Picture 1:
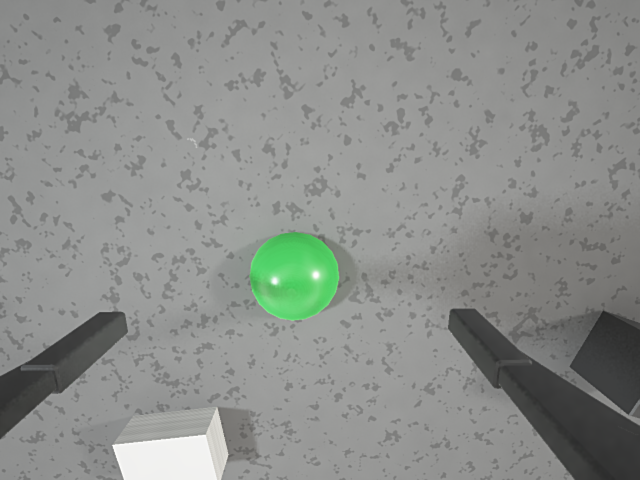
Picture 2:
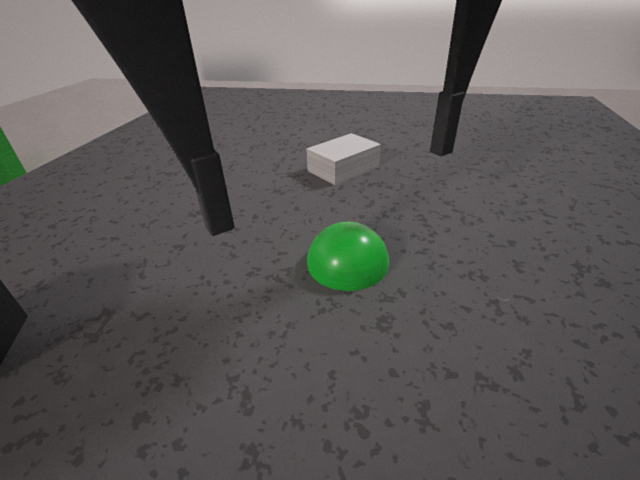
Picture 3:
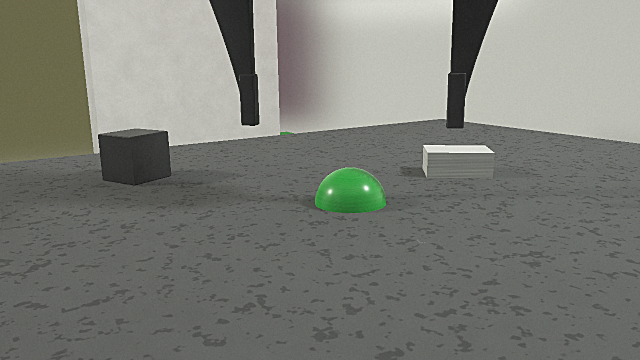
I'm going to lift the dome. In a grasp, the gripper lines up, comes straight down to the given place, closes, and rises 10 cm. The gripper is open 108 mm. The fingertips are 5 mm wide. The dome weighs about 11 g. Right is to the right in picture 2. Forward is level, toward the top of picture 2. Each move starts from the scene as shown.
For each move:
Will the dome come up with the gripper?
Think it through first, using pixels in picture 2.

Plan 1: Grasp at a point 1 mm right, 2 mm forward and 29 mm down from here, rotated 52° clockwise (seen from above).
Open fingertips: (251, 219) and (464, 256)
Their height above the table: 16 mm
Way in: clear.
The fingers overlap it by 5 mm from their tips.
They meet a corner or a slope.
That's too steep for friction to hold.
Answer: No.

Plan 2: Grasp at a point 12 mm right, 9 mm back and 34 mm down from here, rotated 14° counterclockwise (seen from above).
Open fingertips: (291, 323) and (431, 211)
Their height above the table: 11 mm
Way in: clear.
The fingers overlap it by 5 mm from their tips.
They meet a corner or a slope.
That's too steep for friction to hold.
Answer: No.
